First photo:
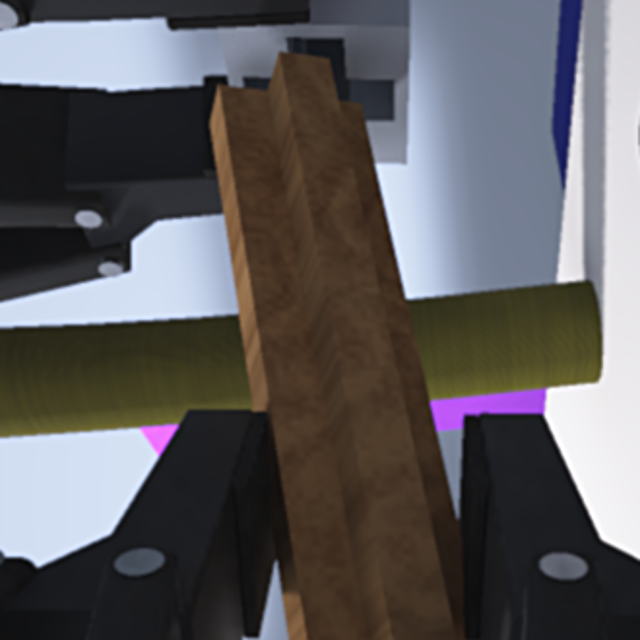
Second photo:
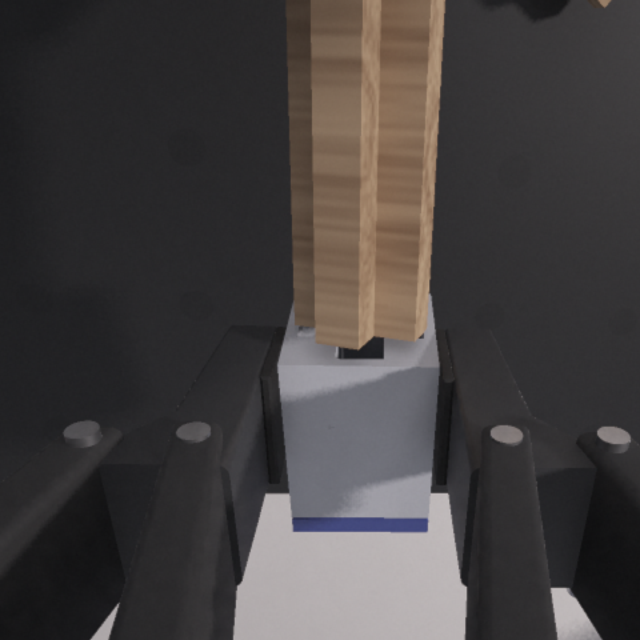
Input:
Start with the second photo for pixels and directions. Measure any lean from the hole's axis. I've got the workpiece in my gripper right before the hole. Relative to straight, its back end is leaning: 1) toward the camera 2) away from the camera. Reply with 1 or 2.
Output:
2
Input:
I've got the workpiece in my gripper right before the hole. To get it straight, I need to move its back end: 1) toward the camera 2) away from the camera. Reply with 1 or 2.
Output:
1
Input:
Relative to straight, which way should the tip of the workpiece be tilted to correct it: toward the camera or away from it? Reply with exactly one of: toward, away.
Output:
away
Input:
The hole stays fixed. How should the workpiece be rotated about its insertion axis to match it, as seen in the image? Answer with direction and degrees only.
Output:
counterclockwise 19 degrees
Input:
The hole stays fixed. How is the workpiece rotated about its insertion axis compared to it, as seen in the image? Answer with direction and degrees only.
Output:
clockwise 19 degrees
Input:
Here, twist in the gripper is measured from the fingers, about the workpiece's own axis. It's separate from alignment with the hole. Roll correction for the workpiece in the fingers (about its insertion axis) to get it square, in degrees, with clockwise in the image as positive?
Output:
-19°
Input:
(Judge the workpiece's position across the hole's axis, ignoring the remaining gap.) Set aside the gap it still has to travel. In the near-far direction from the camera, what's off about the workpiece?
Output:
It's too near the camera.
